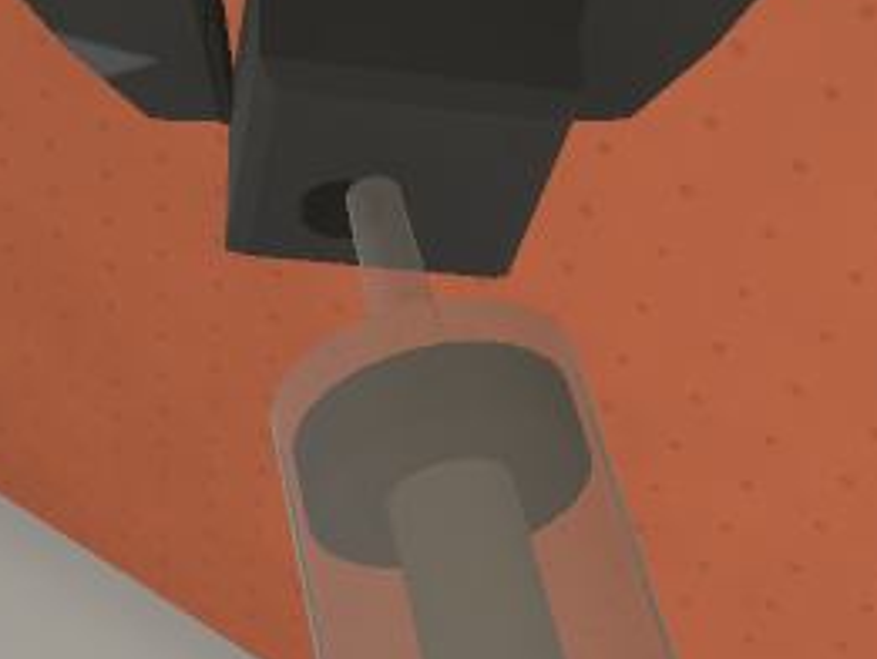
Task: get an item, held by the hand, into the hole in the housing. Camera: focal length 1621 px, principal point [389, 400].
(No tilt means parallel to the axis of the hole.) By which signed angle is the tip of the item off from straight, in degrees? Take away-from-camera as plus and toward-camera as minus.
+2.7°

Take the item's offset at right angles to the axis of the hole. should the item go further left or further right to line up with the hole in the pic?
further left

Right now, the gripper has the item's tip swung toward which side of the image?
Left

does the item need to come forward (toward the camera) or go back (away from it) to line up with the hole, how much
back, 6.0 mm
